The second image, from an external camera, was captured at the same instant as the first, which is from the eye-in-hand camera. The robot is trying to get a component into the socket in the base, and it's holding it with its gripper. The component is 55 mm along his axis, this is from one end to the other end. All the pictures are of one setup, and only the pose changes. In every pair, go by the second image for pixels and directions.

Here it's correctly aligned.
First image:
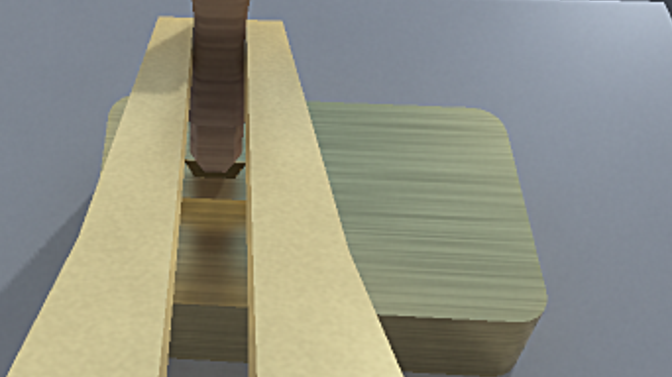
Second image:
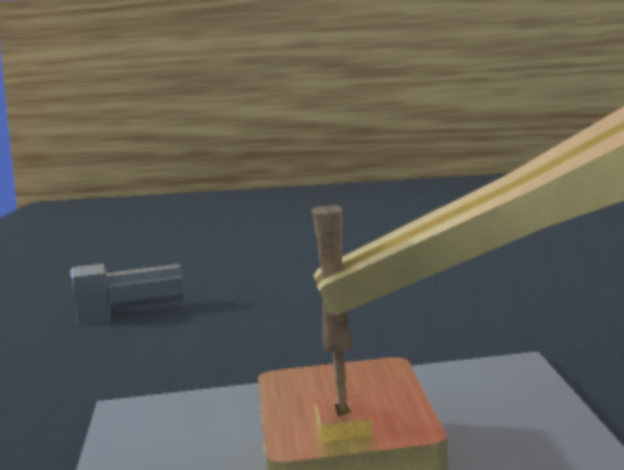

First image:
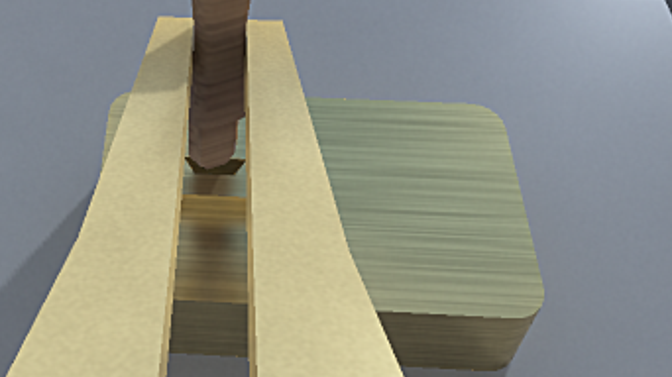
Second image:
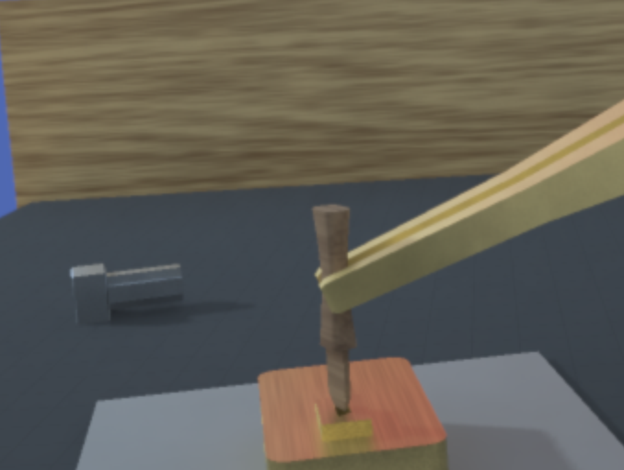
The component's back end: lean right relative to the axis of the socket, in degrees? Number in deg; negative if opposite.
+1.4
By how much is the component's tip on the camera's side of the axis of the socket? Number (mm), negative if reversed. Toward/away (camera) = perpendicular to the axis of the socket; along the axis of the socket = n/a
0.0
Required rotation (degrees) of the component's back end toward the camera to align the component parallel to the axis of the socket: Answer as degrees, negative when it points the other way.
+0.2
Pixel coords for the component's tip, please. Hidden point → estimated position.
(341, 407)
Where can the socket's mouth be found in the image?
(342, 408)
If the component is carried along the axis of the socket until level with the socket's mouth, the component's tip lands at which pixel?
(341, 408)

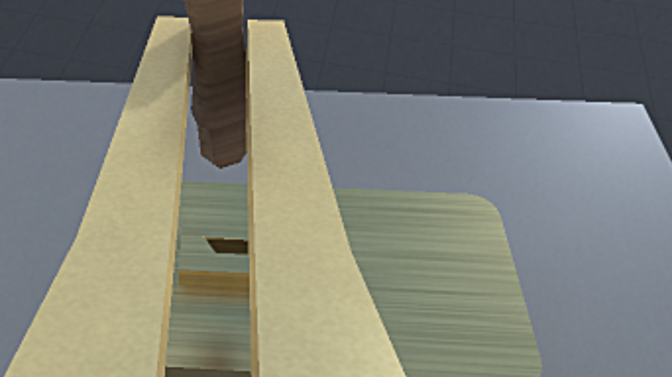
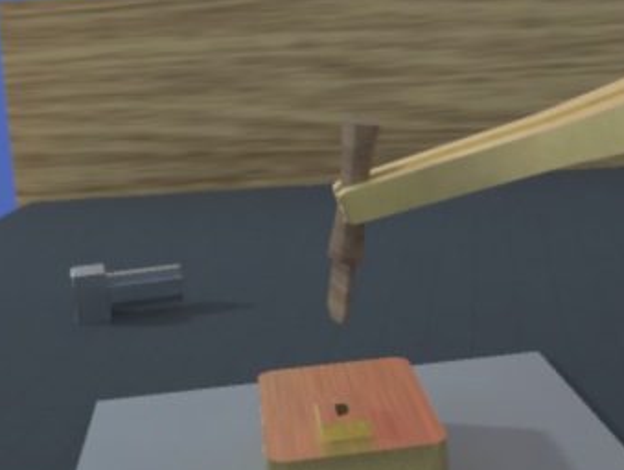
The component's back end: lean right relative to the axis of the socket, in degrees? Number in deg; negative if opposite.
+10.6
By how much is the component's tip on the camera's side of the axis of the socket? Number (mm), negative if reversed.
+1.8
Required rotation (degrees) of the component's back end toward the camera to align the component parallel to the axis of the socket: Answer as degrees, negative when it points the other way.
-4.1
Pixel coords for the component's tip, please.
(338, 320)
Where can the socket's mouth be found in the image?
(342, 408)
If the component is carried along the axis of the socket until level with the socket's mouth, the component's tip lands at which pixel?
(345, 410)

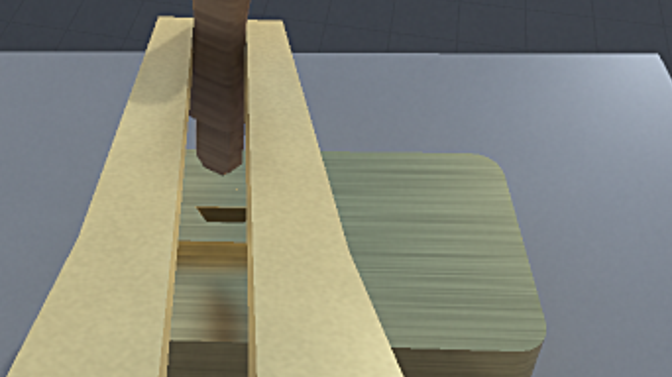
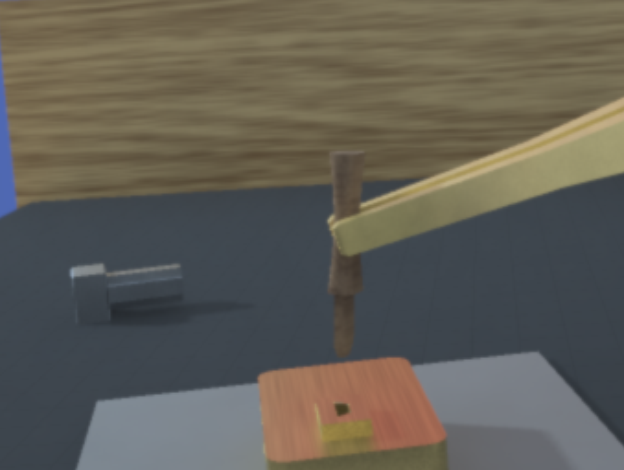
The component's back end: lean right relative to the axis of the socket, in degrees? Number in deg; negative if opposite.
+5.3
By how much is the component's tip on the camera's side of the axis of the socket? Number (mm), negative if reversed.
+1.6
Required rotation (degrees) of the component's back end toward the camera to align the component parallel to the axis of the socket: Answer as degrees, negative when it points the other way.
+3.1
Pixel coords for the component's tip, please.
(344, 355)
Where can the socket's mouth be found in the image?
(342, 408)
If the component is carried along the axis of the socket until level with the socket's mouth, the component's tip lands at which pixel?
(348, 410)

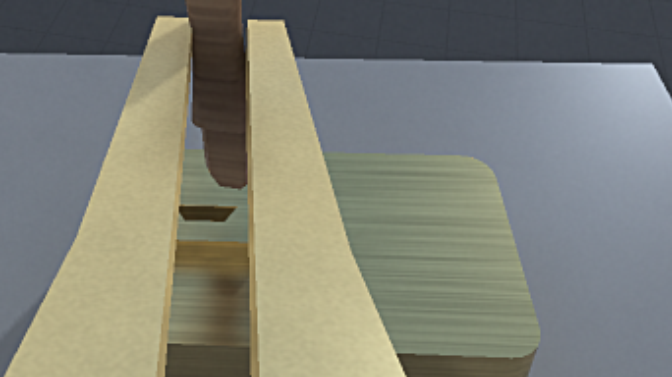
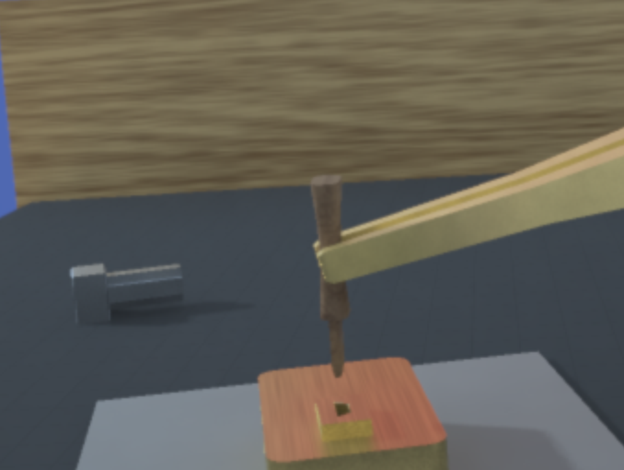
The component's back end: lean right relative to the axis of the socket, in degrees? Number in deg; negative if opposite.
+0.5
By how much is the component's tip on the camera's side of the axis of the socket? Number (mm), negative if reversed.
-5.0
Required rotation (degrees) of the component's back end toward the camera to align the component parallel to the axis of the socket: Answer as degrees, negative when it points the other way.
-4.1
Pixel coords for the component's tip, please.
(339, 374)
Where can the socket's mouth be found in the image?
(342, 408)
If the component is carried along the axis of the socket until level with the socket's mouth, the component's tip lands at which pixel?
(341, 403)
